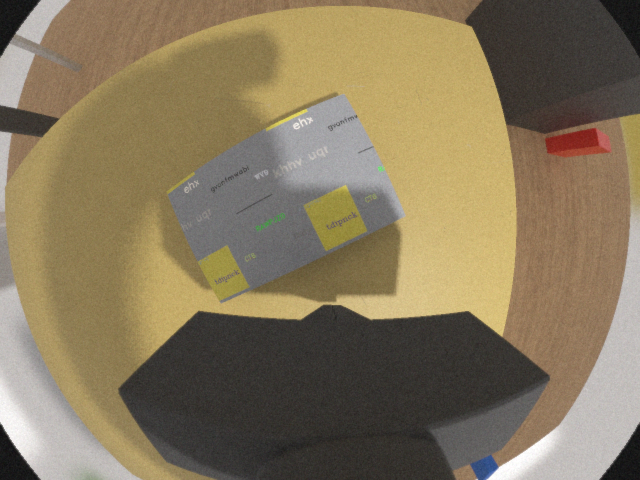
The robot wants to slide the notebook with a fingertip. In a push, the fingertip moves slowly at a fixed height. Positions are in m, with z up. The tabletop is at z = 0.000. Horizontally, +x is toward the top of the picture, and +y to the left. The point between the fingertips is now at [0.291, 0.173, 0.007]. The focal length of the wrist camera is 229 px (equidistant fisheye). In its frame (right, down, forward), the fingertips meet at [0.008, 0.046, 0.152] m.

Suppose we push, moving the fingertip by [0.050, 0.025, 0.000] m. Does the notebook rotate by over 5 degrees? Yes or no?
No
